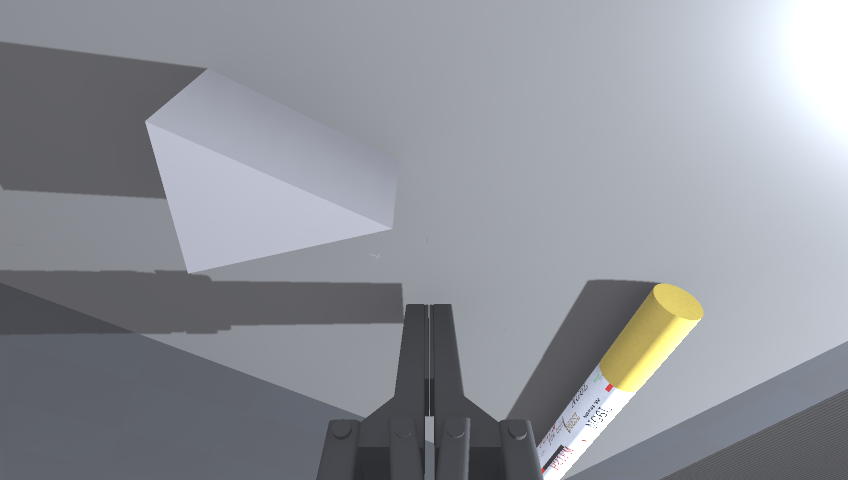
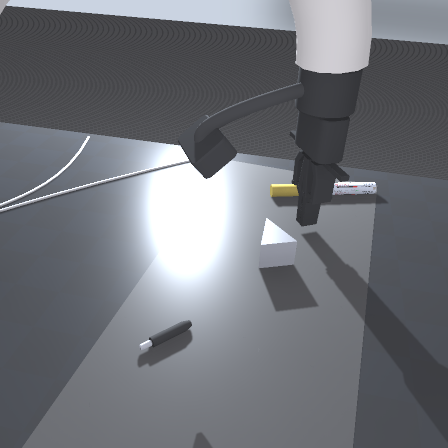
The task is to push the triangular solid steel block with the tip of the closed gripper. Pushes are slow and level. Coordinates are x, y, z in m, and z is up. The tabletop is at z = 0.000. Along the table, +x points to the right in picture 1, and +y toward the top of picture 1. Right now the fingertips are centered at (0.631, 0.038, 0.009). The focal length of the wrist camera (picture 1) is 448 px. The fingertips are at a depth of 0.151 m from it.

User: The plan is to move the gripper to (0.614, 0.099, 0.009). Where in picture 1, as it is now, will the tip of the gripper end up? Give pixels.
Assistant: (364, 165)

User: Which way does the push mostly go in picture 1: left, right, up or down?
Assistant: up

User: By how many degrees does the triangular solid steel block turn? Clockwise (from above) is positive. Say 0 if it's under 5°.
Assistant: -33

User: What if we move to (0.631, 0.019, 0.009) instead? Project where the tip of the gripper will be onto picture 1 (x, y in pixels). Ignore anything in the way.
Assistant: (428, 359)

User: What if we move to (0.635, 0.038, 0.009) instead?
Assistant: (441, 324)

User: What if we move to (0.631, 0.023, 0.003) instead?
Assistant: (428, 339)

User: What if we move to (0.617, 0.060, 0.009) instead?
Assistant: (384, 276)
